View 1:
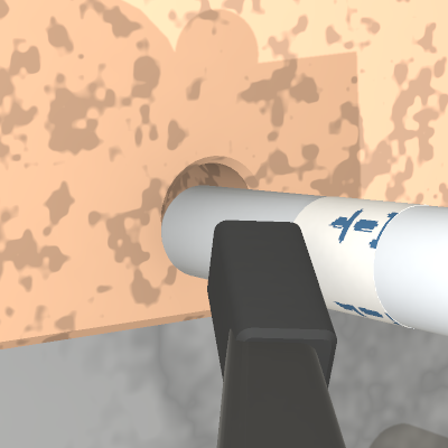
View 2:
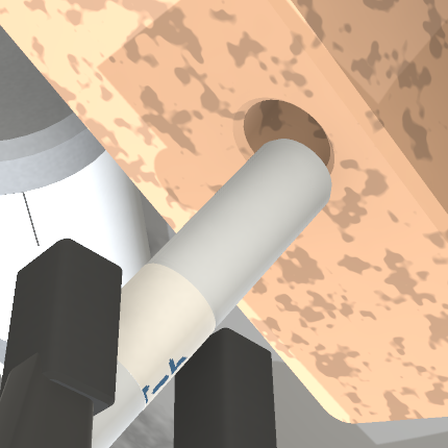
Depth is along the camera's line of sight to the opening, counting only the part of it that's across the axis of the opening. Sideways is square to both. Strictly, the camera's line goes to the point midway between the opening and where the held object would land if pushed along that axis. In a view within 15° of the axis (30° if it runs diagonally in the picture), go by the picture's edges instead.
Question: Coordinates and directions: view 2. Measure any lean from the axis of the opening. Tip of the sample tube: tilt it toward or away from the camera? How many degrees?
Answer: Away, 5°

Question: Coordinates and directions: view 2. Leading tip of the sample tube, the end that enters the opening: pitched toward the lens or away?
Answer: Toward the lens

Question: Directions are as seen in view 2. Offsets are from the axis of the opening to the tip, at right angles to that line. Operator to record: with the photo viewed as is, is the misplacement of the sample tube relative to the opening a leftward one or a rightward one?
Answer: Rightward

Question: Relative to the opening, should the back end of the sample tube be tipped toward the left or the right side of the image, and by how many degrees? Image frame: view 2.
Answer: Toward the right side, 6 degrees
